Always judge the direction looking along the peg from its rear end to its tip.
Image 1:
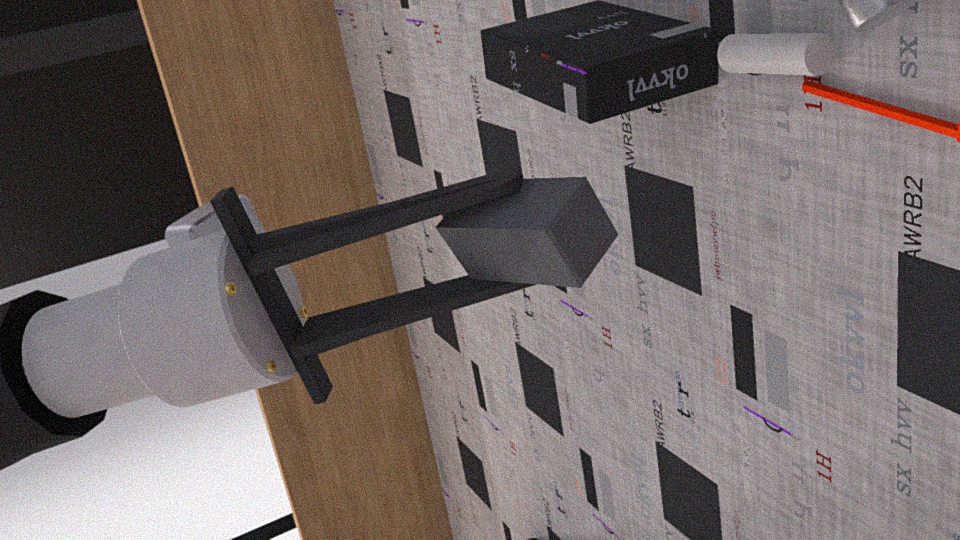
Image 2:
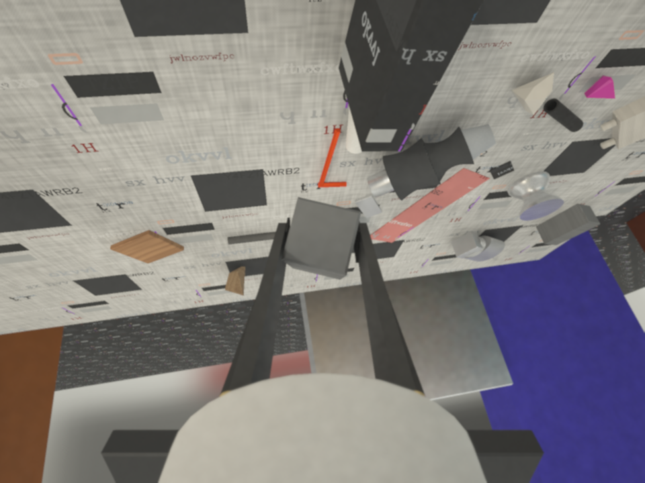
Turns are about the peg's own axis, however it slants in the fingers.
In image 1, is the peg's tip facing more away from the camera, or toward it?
Toward
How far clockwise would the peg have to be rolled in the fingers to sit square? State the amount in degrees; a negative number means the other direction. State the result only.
-14
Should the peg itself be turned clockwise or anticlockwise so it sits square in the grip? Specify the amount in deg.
Anticlockwise, 14 degrees
